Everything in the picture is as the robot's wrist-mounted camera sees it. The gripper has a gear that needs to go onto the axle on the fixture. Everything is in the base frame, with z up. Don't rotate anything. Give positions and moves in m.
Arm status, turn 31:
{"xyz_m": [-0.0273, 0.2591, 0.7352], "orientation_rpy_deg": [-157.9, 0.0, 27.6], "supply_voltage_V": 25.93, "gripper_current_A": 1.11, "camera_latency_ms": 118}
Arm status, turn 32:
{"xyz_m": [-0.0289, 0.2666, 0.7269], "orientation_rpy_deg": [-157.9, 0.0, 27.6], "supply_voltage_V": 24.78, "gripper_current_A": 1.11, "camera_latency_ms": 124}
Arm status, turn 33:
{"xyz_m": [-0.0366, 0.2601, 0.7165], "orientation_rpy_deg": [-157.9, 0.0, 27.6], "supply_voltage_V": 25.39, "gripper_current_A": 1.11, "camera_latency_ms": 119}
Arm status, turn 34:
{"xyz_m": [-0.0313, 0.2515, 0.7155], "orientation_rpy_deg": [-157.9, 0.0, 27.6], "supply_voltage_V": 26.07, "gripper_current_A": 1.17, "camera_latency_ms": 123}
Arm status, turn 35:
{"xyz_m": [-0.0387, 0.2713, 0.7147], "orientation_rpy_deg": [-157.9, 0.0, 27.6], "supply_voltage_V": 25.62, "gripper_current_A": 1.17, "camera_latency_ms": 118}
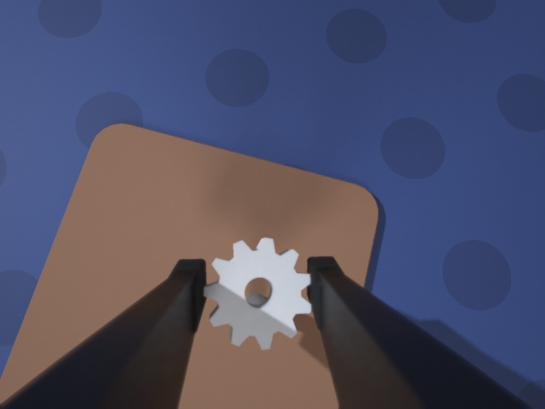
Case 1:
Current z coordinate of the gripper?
0.7147
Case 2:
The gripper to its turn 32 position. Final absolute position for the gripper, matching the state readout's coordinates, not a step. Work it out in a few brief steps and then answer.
Now at [-0.0387, 0.2713, 0.7147]
Move by [0.0098, -0.0047, 0.0122]
x: -0.0387 + 0.0098 = -0.0289
y: 0.2713 - 0.0047 = 0.2666
z: 0.7147 + 0.0122 = 0.7269
Final answer: [-0.0289, 0.2666, 0.7269]
